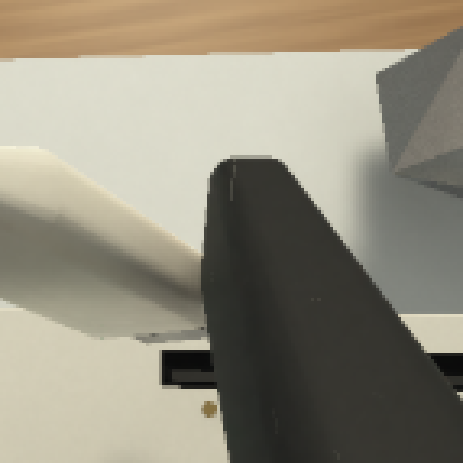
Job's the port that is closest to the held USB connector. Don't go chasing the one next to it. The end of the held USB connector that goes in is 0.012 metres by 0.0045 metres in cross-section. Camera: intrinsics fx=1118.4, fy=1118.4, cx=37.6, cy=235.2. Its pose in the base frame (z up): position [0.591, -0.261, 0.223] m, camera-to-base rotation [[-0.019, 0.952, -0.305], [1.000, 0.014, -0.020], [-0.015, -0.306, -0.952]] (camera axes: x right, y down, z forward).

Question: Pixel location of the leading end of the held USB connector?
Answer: (192, 321)

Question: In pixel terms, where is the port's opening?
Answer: (208, 368)

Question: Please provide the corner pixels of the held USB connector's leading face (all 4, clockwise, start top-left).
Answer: (145, 307), (241, 296), (242, 335), (145, 344)

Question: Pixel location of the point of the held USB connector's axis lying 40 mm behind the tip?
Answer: (13, 227)

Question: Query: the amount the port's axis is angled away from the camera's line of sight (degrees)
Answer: 13°

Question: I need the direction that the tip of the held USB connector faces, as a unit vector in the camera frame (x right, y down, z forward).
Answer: [0.50, 0.27, 0.82]

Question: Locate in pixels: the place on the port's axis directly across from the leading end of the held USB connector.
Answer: (229, 336)

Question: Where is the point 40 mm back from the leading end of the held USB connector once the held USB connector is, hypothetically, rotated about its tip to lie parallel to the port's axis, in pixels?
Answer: (249, 207)

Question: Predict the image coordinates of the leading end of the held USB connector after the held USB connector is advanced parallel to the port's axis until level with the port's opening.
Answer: (175, 354)

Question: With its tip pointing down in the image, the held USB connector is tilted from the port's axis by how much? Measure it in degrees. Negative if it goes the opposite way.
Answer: 0

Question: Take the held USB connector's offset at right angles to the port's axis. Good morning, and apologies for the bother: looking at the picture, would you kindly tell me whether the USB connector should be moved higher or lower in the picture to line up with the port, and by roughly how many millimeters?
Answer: Lower, by 1.9 mm

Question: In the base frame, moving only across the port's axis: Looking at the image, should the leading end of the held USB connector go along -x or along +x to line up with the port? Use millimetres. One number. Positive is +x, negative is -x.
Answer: 1.8

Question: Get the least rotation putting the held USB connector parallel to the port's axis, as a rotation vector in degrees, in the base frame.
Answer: [-29, 0, 0]

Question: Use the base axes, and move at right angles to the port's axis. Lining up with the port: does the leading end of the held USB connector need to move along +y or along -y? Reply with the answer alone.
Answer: +y

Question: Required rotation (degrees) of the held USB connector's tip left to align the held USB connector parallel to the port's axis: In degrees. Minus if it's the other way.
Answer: 29
